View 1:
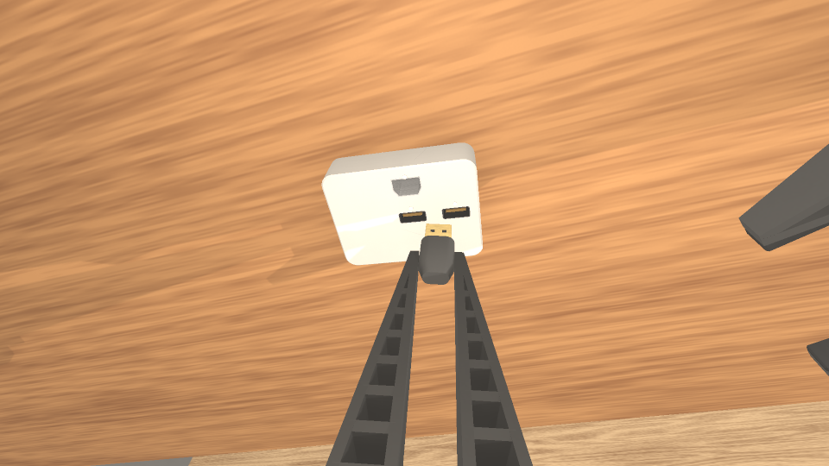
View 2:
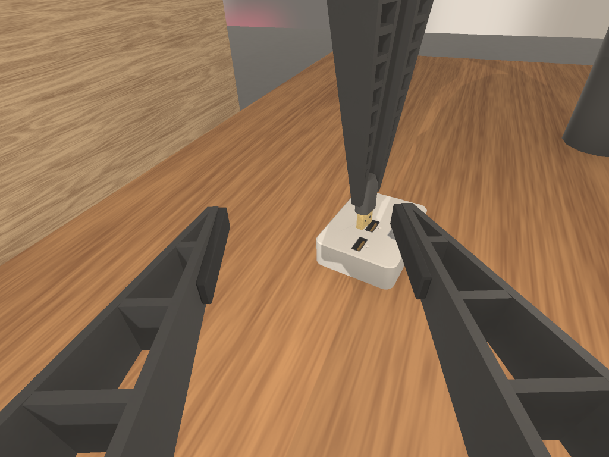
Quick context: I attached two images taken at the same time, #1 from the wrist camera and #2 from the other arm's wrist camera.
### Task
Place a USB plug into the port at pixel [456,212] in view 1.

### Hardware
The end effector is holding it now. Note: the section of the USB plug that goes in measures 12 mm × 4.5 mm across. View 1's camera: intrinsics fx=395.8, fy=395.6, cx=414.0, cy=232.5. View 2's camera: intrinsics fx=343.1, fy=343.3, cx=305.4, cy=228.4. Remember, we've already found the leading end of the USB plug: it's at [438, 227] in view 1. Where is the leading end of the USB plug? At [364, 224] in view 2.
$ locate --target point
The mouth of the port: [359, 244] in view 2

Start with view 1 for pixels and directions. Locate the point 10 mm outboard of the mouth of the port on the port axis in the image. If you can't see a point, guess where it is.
[456, 224]

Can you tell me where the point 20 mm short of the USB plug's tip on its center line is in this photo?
[437, 254]

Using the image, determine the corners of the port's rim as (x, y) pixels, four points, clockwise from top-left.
[442, 209], [468, 207], [469, 215], [443, 218]

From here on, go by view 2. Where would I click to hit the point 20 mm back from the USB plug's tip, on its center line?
[366, 198]

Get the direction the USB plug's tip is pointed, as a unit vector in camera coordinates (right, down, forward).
[0.04, 0.80, 0.60]

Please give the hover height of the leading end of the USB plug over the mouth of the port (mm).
9.4

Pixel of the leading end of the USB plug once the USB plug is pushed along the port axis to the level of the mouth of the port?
[363, 235]

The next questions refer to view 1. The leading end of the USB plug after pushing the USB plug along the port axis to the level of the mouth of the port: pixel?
[439, 216]

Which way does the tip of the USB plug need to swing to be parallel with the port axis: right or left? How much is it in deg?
1 deg left

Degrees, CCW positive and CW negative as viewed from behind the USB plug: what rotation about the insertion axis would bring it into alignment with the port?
9°

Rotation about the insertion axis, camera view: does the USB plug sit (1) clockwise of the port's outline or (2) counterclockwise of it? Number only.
1

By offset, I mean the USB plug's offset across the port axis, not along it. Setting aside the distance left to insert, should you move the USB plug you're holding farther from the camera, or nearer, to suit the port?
Nearer

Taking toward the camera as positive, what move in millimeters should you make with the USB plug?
2.2 mm

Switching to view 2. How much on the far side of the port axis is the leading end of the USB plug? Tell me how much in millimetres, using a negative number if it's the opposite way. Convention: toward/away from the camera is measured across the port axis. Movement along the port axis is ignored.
8.4

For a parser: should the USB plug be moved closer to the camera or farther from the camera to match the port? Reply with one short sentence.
It should be moved closer to the camera.
